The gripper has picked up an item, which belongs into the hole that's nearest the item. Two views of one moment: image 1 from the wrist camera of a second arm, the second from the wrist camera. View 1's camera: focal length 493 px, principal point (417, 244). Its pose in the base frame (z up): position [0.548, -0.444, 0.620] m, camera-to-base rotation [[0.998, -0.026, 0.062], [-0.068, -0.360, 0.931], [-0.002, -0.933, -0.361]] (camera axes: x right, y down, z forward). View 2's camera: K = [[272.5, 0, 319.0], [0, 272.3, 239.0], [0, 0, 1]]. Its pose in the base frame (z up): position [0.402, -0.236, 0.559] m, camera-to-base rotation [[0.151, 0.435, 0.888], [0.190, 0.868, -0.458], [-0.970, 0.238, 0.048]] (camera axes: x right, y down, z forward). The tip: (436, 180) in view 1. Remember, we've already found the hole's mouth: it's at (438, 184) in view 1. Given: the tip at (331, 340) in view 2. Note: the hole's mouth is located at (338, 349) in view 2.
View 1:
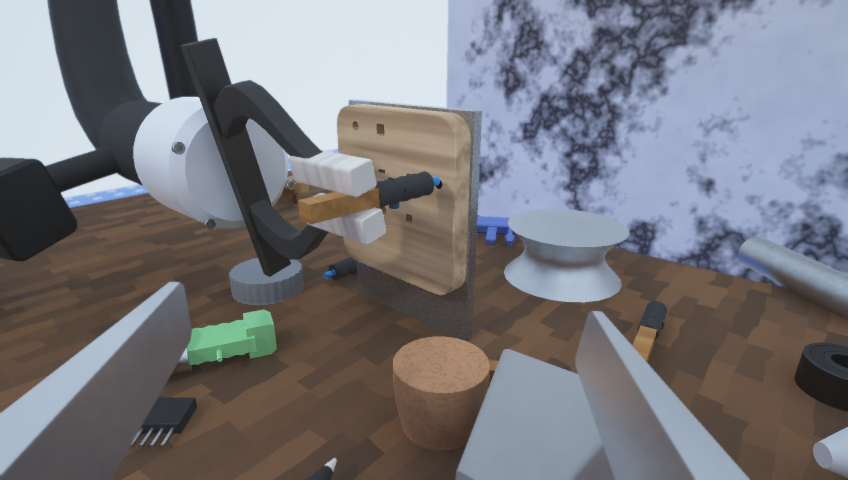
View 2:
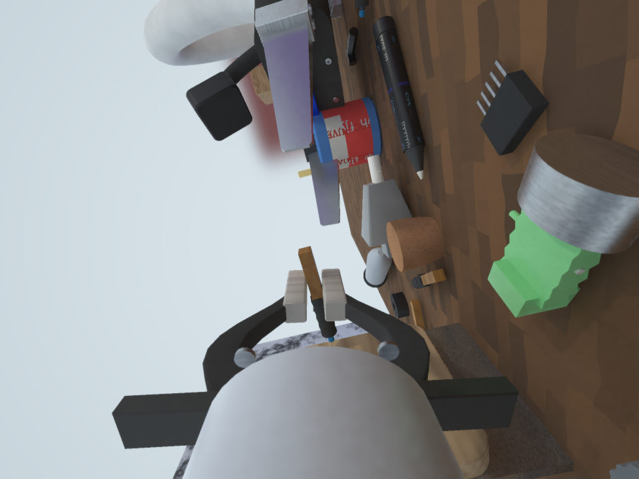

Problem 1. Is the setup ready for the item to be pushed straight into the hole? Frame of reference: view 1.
No. Shift the item 1.5 mm toward the bottom of the picture and 4.0 mm further from the camera. Then slide it straight in.
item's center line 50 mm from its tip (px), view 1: (330, 206)
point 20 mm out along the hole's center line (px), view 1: (403, 193)
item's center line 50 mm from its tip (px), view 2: (309, 266)
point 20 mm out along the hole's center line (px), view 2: (330, 321)
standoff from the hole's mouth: 4.7 mm
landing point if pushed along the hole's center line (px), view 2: (333, 346)
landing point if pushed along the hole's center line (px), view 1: (444, 178)
